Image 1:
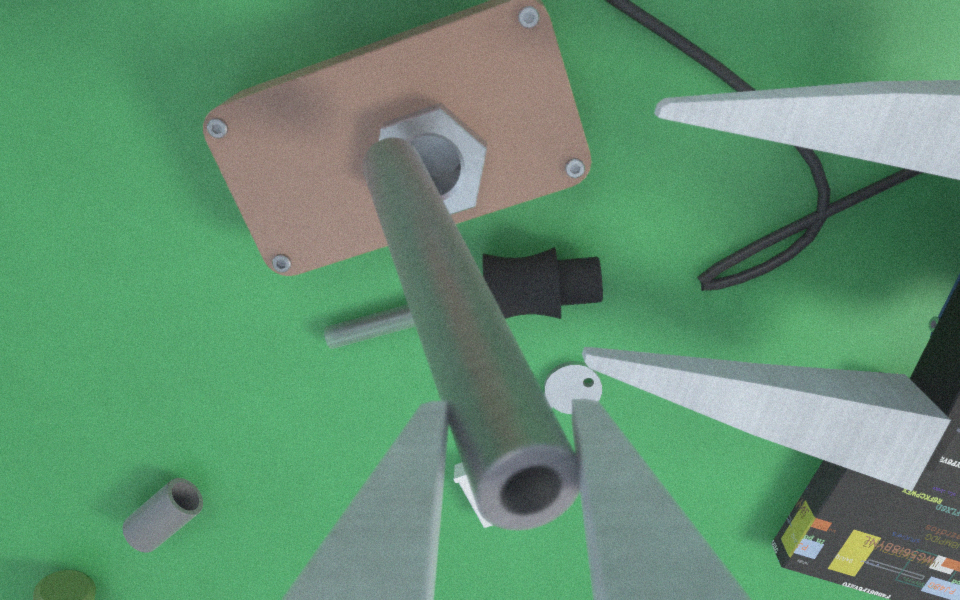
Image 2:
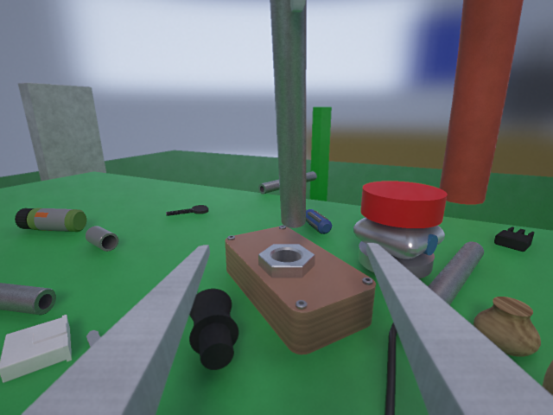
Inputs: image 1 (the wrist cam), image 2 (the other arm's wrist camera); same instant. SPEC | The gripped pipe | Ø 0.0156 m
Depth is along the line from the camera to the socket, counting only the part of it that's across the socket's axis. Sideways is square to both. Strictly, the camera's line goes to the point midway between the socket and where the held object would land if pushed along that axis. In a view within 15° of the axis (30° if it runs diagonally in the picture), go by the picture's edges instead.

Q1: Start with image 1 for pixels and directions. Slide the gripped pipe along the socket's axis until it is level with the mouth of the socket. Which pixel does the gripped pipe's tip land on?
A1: (399, 147)

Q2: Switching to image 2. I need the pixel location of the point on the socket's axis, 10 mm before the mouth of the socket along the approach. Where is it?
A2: (286, 239)

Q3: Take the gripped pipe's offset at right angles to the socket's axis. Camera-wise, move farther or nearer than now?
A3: Nearer

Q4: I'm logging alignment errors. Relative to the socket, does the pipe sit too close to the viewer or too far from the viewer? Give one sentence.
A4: It sits too far from the viewer.

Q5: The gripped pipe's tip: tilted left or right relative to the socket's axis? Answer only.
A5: right

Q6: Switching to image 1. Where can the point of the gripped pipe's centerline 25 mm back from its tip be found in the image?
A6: (407, 203)

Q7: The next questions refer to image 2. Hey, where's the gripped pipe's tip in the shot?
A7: (293, 220)

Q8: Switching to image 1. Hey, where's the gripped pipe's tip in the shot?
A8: (391, 165)

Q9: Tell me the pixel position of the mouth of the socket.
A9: (428, 168)

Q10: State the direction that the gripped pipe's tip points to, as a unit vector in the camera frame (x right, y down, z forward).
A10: [-0.24, -0.49, 0.84]

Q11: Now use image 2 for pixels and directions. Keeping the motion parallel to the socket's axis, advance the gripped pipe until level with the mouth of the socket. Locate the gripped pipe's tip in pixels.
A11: (293, 248)

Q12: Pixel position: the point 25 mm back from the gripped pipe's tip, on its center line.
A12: (292, 185)

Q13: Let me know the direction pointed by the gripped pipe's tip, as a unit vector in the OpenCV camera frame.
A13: [0.05, 0.83, 0.55]

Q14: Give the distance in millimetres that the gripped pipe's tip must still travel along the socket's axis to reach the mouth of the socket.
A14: 19 mm

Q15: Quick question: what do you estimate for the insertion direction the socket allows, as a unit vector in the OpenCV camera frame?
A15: [0.00, 0.95, 0.30]

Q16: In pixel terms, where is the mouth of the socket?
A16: (286, 254)

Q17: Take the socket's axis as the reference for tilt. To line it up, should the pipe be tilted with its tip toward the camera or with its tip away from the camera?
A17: Tilt it 16° with its tip toward the camera.

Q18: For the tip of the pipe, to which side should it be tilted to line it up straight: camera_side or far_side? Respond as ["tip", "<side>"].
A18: ["tip", "camera_side"]

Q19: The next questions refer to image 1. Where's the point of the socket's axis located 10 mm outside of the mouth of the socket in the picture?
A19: (426, 178)

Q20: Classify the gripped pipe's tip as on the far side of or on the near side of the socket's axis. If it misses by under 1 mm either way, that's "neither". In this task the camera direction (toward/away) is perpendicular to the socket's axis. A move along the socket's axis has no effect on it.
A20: near side

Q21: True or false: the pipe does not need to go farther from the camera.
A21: False
